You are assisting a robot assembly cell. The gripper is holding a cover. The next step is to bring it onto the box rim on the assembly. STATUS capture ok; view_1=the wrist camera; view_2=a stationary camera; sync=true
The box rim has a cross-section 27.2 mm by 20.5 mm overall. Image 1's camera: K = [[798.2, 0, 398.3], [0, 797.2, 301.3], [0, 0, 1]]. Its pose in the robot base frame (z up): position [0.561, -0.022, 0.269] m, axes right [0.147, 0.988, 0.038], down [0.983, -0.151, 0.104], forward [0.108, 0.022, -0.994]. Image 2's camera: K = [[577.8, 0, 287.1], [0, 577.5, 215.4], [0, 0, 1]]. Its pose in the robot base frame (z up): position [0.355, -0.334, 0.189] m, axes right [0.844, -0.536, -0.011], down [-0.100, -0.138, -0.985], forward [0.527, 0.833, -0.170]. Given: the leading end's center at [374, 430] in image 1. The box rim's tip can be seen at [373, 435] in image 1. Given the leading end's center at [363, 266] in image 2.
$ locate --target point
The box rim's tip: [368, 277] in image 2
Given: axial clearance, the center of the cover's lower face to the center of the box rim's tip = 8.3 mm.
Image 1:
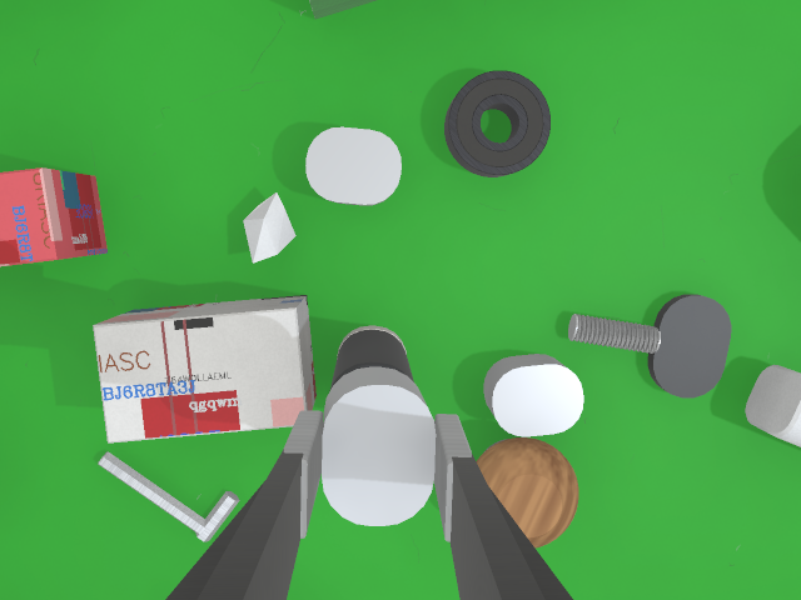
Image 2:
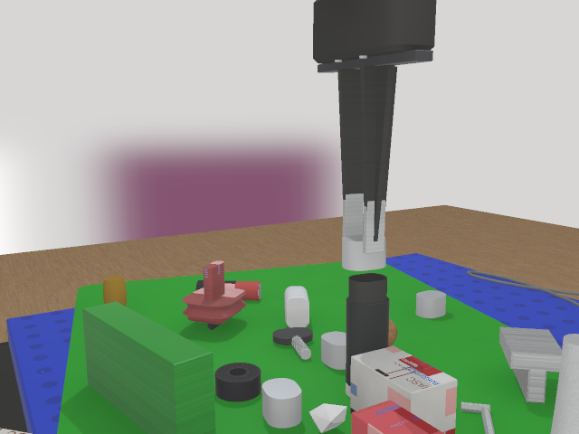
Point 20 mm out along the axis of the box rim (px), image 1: [373, 459]
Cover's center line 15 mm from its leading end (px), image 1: [377, 448]
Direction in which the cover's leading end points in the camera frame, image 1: [-0.08, -0.10, 0.99]
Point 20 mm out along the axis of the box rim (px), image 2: [368, 250]
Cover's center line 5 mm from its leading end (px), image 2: [363, 259]
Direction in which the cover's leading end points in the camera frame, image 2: [0.03, 0.99, 0.13]
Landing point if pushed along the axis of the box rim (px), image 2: [363, 278]
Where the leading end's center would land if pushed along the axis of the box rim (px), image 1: [374, 421]
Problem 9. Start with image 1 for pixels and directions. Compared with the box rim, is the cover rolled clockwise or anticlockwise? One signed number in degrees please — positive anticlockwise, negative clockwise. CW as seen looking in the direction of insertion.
0
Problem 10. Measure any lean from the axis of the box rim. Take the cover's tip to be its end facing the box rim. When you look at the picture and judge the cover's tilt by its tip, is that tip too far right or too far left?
The tip is too far left.
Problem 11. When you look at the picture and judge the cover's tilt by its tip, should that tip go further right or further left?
The tip should go further right.
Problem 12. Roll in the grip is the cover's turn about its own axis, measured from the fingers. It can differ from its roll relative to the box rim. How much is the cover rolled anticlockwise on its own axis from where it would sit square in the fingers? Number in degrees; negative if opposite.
0
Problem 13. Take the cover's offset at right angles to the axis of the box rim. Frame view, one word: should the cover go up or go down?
down
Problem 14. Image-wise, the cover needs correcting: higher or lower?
Lower
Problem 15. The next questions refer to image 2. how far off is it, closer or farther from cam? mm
closer, 1.6 mm
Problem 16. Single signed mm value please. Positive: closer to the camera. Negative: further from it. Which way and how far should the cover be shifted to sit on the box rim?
-1.6
